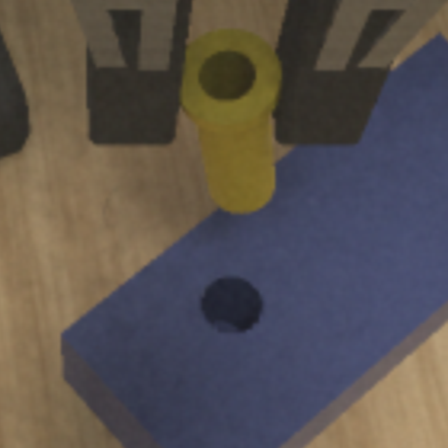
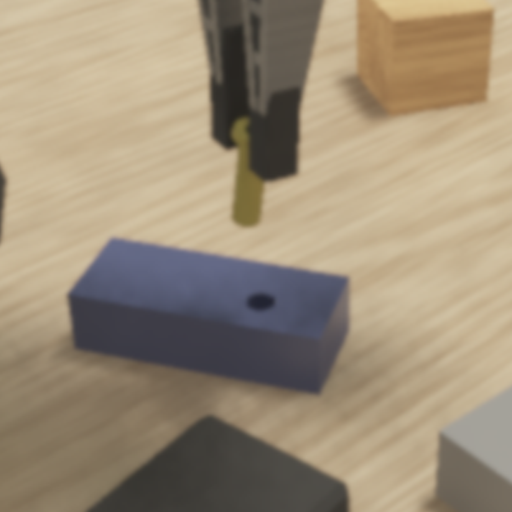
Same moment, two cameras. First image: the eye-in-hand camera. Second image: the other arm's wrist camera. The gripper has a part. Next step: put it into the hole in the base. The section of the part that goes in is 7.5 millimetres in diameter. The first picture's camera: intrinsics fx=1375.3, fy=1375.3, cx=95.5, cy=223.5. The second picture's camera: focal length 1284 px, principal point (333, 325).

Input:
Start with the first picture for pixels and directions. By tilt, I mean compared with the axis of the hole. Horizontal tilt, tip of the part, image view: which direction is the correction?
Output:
Left
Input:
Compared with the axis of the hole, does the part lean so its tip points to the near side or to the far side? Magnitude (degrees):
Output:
Far side, 5°
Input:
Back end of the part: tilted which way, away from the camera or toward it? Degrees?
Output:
Toward the camera, 5°
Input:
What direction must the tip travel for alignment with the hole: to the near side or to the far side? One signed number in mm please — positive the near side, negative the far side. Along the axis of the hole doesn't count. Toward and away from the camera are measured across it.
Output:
3.5
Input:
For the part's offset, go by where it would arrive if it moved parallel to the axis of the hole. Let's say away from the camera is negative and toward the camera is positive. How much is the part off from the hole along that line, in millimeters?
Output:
-3.5 mm
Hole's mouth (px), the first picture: (232, 303)
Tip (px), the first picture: (241, 182)
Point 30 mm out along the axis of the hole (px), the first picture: (257, 203)
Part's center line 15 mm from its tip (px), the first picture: (233, 124)
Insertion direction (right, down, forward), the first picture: [0.00, 0.41, 0.91]
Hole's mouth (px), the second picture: (260, 301)
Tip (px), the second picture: (246, 218)
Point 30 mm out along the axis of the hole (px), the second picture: (256, 201)
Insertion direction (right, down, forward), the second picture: [0.00, 0.80, 0.60]
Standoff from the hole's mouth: 27.2 mm
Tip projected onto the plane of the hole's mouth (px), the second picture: (249, 308)
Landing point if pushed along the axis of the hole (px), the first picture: (221, 275)
